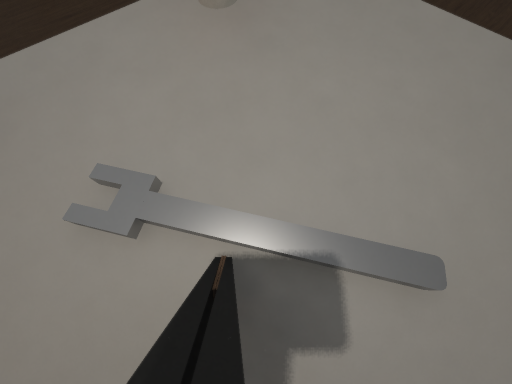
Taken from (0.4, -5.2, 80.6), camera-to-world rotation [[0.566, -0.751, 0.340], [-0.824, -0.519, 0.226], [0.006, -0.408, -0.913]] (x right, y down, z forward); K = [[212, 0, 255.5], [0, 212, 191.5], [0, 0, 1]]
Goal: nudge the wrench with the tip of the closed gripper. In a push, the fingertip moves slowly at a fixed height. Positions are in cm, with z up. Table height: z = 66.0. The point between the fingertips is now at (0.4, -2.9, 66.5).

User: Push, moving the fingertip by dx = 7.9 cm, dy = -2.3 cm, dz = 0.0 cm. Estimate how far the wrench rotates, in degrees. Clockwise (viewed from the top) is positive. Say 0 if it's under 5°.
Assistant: -23

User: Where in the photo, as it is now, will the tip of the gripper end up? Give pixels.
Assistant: (316, 189)

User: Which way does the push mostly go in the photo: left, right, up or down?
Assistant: right

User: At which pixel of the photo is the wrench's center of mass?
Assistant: (233, 227)

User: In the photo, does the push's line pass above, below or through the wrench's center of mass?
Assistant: Below it

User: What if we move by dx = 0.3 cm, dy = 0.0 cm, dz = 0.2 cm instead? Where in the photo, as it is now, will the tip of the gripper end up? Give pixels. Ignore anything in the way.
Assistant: (227, 260)

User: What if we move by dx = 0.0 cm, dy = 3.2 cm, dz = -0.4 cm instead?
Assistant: (187, 237)

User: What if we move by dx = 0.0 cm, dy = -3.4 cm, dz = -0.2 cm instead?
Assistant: (270, 299)
